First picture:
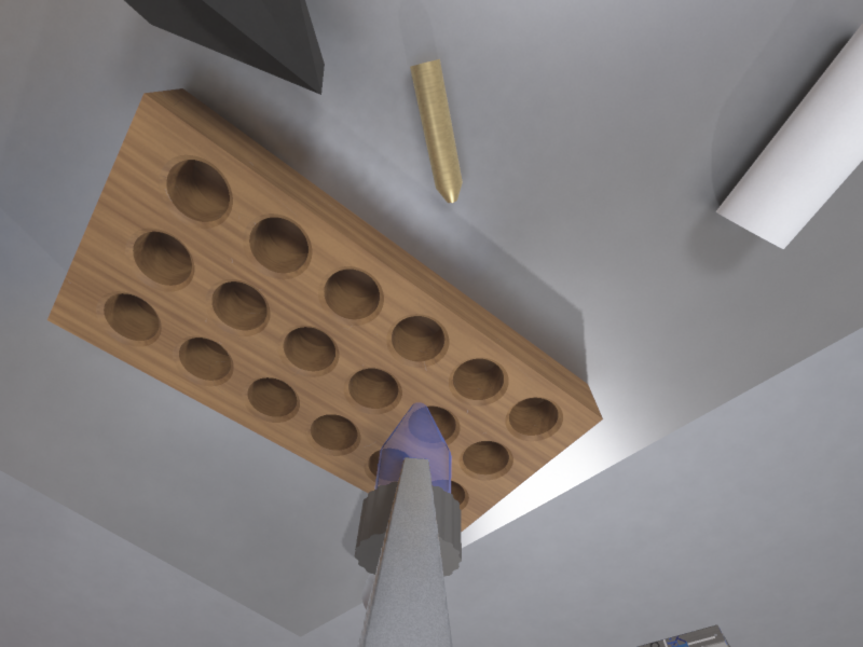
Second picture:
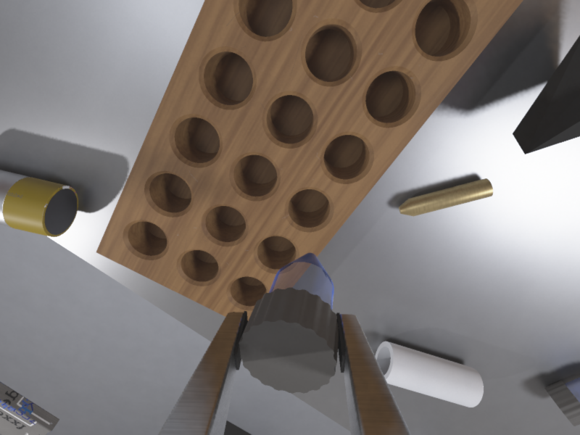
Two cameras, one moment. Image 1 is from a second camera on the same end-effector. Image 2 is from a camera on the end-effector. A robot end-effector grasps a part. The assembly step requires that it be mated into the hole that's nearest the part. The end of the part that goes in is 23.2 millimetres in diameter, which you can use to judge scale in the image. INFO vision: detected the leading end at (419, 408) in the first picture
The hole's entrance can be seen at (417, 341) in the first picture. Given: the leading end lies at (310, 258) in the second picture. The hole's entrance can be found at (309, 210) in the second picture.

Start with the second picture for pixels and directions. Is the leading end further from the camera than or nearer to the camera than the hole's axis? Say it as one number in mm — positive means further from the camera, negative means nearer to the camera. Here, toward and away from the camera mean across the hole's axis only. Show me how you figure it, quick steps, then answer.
The second picture: leading end at (310, 258), hole at (309, 210)
The first picture: leading end at (419, 408), hole at (417, 341)
Let g be the gap along the axis, d the offset away from the second picture's camera, and s the offset to the right in the second picture
s ≈ -0.1 mm
In the second picture it looks 21.1 mm out along the axis: 0.41 g + 0.91 d = 21.1
In the first picture it looks 23.7 mm out along the axis: 0.52 g - 0.05 d - 0.85 s = 23.7
Solving: g = 45.7 mm, d = 2.6 mm
Answer: 2.6
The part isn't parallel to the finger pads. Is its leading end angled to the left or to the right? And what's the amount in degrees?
8° right
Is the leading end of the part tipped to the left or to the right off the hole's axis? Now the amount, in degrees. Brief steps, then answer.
Leading end at (310, 258)
50 mm back along its center line: (289, 347)
If it were straight, that would be at (313, 349)
The difference has a component of 24.4 px to the left
At about 3.33 px/mm, that's 24.4 / 3.33 = 7.3 mm
Its tail end leans asin(7.3 / 50) = 8° that way, so its leading end points to the right
Answer: 8° right
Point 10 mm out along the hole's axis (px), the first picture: (416, 354)
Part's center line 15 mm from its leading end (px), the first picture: (416, 441)
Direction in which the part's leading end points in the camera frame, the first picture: [0.04, -0.61, 0.79]
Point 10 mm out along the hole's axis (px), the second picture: (309, 218)
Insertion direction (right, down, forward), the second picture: [0.04, -0.43, 0.90]
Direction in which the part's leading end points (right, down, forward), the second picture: [0.19, -0.42, 0.89]
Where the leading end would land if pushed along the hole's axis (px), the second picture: (309, 215)
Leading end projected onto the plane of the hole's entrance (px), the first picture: (424, 342)
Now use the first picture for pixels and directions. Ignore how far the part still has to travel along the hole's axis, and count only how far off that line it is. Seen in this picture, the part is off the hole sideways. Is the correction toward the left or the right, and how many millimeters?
Toward the left, 2.9 mm
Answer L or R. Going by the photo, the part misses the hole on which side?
R
